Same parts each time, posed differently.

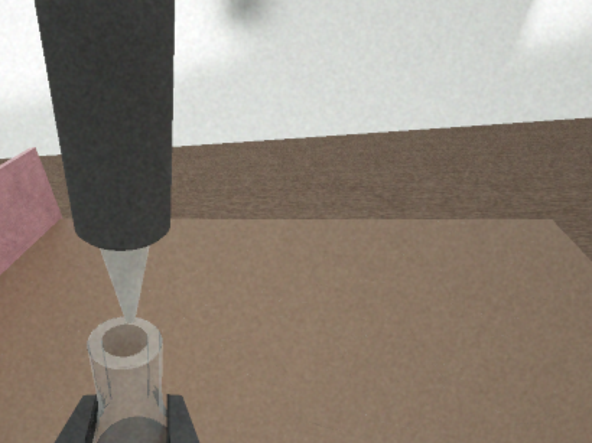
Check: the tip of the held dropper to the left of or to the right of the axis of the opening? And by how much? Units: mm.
1.6 mm right

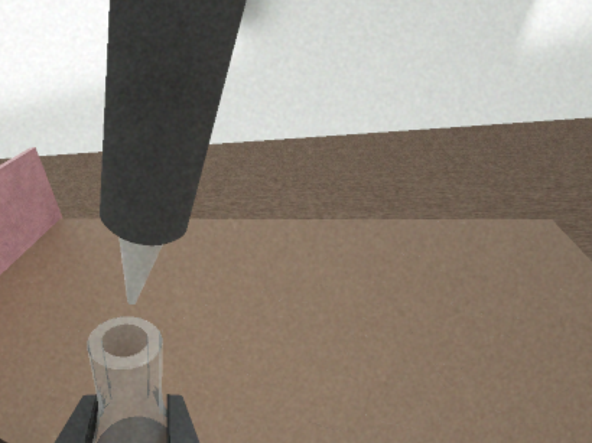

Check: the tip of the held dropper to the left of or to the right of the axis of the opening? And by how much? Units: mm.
2.3 mm right

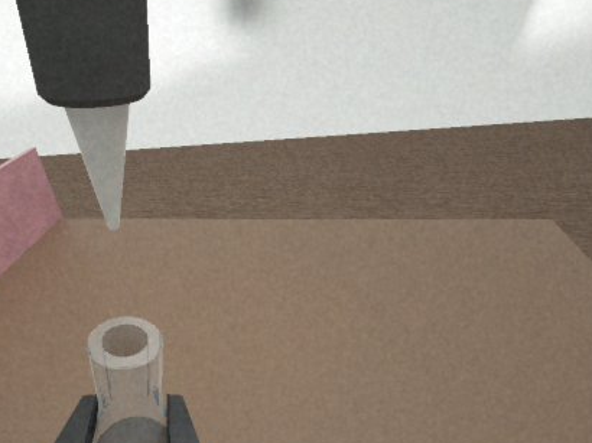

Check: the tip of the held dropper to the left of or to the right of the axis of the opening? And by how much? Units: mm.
0.1 mm left

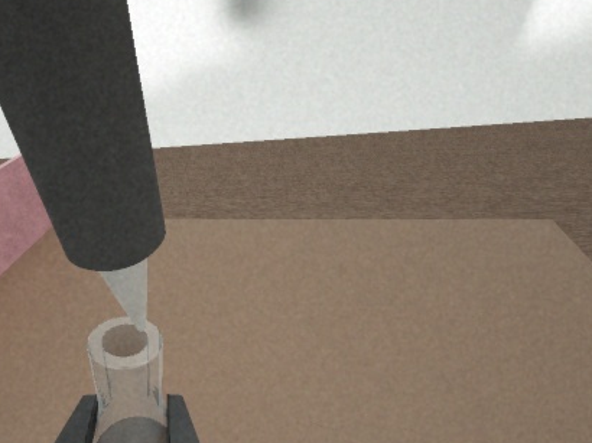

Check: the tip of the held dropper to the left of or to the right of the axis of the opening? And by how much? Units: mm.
3.8 mm right

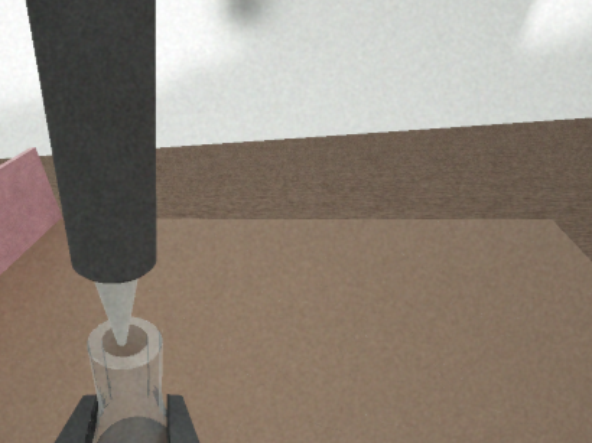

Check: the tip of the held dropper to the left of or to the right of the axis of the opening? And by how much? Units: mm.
0.8 mm left
